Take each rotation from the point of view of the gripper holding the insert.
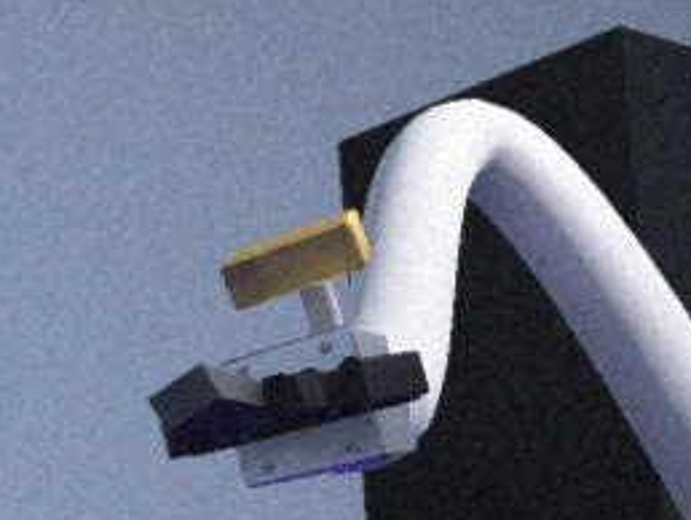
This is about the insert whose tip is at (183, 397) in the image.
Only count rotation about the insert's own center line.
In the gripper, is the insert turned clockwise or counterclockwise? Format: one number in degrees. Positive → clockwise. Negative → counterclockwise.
17.7

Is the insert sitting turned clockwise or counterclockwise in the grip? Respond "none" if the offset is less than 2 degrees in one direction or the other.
clockwise
